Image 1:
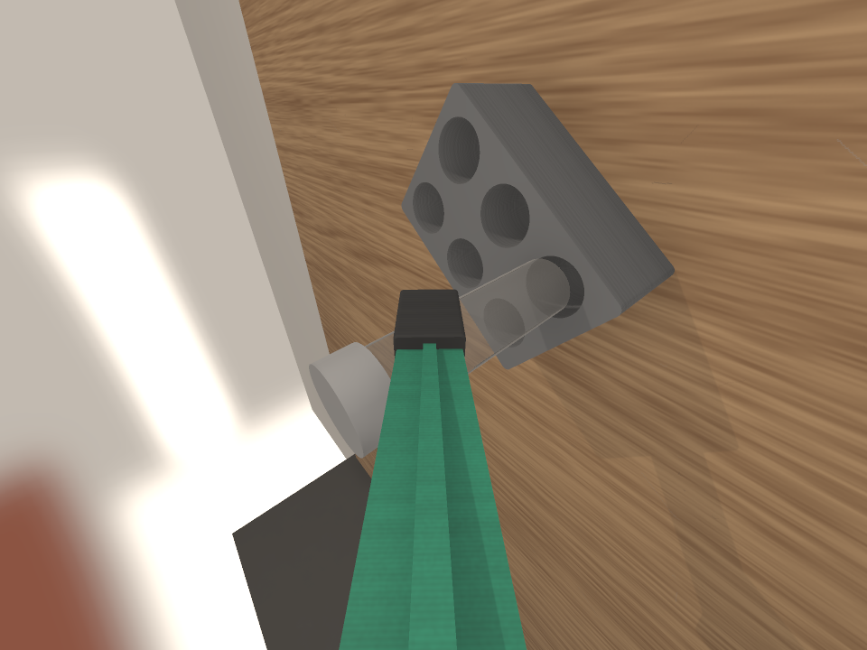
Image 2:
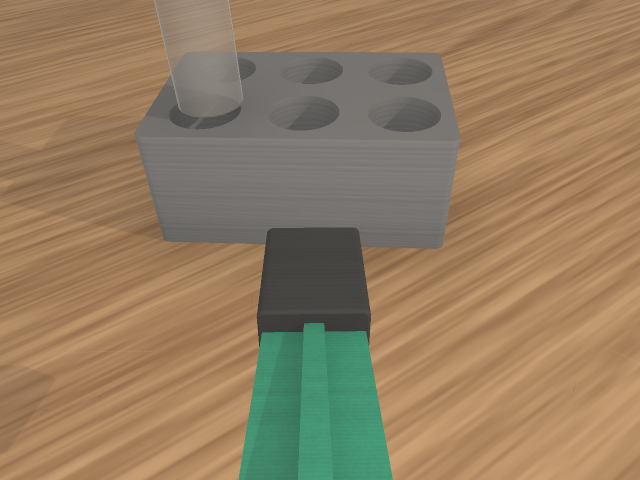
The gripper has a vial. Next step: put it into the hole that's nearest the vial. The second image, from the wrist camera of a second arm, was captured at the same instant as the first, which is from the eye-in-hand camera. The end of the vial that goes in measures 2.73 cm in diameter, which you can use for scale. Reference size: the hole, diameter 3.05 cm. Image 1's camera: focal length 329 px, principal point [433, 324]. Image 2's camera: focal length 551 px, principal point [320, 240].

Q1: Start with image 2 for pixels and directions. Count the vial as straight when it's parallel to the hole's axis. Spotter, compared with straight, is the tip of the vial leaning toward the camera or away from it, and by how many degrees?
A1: Toward the camera, 3°
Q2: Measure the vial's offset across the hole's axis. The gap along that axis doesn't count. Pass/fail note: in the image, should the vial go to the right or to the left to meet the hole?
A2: To the left
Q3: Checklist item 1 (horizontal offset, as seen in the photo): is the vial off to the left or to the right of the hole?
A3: Right
